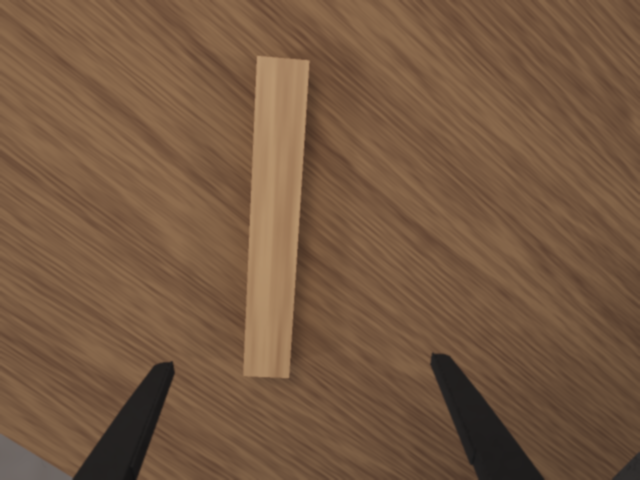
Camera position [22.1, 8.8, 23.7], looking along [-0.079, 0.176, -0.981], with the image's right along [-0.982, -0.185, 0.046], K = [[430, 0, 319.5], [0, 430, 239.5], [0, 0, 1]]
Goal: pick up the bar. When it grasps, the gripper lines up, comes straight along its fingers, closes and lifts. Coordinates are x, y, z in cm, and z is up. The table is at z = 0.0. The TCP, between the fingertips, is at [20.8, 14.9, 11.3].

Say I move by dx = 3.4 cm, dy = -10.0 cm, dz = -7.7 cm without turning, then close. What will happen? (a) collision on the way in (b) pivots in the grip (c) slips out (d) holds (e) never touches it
e

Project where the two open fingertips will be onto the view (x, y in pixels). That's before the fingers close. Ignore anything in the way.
[175, 57] and [357, 57]

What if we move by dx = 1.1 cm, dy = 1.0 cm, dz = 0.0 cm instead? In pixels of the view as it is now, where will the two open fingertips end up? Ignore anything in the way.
[132, 389] and [388, 380]

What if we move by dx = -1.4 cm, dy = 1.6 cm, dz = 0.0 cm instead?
[211, 420] and [459, 411]

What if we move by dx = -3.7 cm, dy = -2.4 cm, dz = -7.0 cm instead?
[306, 258] and [474, 255]

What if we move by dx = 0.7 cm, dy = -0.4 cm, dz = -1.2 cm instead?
[165, 334] and [402, 327]

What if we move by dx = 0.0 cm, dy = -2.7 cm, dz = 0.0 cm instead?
[185, 281] and [451, 274]

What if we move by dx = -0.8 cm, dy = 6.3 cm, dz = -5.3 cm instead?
[208, 440] and [381, 433]

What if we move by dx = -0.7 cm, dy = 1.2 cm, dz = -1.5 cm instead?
[203, 379] and [429, 371]
